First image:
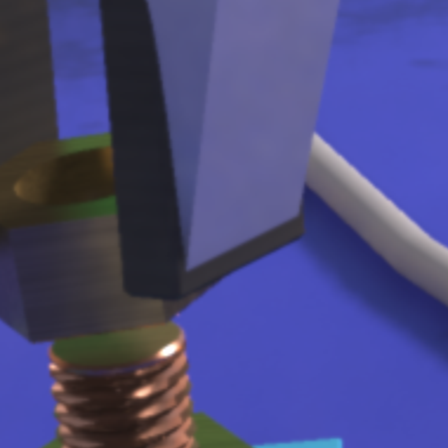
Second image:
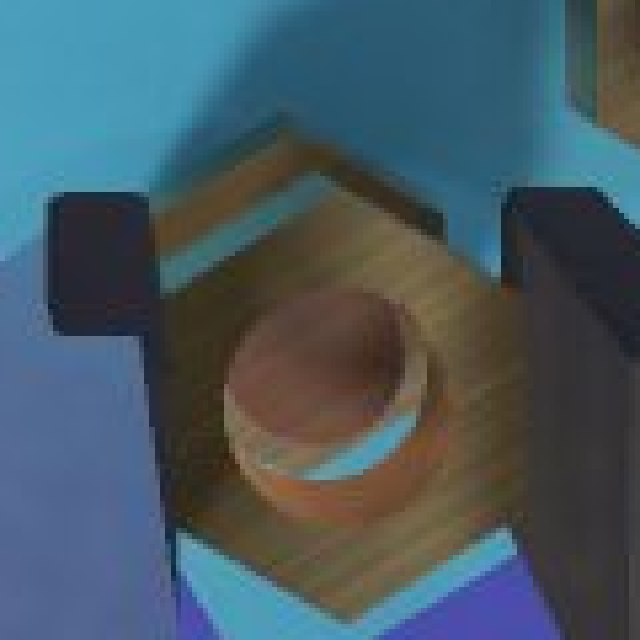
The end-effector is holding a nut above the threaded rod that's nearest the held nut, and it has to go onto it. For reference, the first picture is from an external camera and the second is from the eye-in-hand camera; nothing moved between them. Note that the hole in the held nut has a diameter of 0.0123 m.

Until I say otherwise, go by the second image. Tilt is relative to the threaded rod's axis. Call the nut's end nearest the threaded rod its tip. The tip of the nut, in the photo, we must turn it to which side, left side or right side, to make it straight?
right

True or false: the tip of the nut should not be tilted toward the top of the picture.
False

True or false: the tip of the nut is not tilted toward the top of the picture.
True

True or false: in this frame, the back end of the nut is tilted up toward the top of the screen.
True
